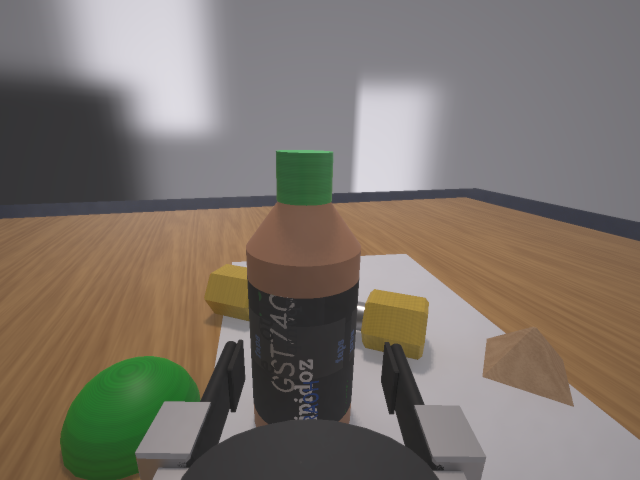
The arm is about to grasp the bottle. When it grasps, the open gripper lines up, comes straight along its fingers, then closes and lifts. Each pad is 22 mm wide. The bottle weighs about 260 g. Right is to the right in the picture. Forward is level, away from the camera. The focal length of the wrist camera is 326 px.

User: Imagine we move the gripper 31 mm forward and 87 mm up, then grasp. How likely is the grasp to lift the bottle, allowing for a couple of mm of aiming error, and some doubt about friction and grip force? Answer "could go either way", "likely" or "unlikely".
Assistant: could go either way
